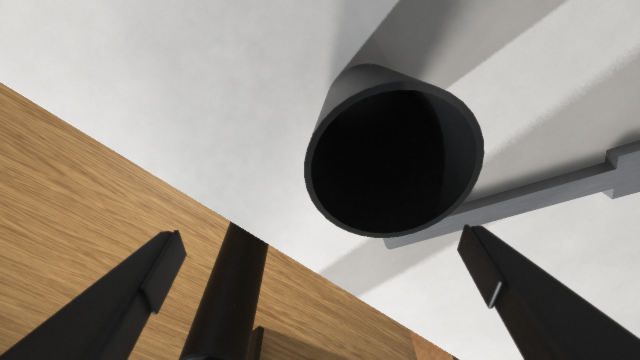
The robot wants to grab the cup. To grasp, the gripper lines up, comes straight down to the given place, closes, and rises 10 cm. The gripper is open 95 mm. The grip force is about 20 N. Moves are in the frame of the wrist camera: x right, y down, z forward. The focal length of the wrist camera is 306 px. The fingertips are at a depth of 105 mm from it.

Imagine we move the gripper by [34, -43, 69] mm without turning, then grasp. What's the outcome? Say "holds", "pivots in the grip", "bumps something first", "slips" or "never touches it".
holds

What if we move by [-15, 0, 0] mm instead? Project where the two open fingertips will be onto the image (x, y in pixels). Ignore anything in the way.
[139, 242] and [416, 237]

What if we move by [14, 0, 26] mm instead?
[243, 228] and [465, 224]
